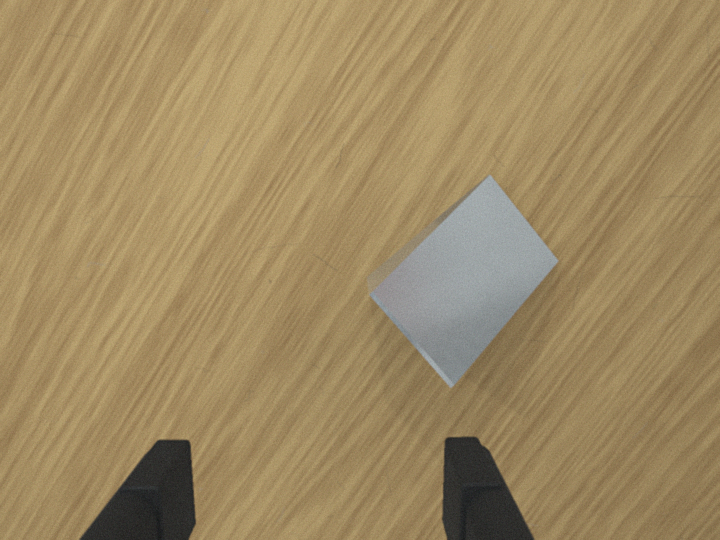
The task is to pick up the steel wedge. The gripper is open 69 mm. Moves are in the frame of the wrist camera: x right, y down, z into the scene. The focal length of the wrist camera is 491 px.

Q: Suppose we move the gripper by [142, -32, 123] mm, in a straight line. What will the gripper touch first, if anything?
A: The steel wedge
